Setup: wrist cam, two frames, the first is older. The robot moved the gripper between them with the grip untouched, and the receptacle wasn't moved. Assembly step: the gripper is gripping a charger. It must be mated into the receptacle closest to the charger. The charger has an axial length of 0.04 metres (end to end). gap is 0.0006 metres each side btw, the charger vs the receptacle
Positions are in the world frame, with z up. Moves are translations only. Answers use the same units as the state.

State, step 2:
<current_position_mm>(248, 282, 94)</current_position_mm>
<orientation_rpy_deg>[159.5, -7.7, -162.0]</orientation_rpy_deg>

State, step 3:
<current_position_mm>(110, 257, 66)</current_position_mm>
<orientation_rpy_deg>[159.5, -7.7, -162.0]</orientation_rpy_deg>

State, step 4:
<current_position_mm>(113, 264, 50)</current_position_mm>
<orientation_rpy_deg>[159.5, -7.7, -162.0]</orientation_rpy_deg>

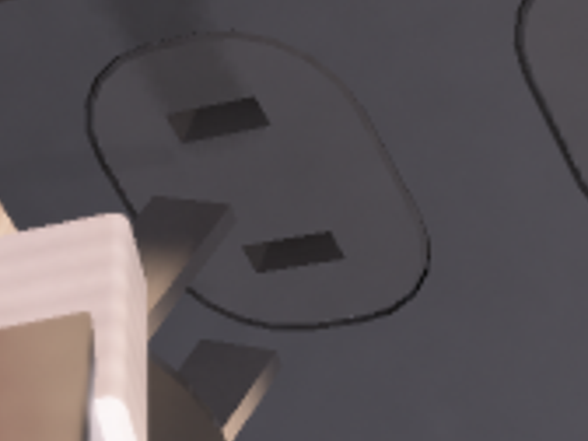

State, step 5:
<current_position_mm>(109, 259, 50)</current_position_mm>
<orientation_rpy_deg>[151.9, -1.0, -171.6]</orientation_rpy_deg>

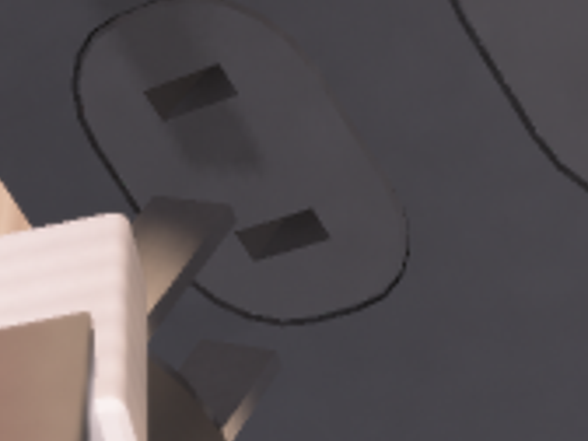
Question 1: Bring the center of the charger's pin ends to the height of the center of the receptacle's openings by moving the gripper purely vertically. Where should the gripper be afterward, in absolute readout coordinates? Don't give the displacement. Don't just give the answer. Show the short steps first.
Now at (109, 259, 50)
Move by (0, 0, -8)
x: 109 + 0 = 109
y: 259 + 0 = 259
z: 50 - 8 = 42
Final answer: (109, 259, 42)
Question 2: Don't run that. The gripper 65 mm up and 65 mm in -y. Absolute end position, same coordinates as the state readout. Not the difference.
(109, 194, 115)
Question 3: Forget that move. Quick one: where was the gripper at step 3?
(110, 257, 66)
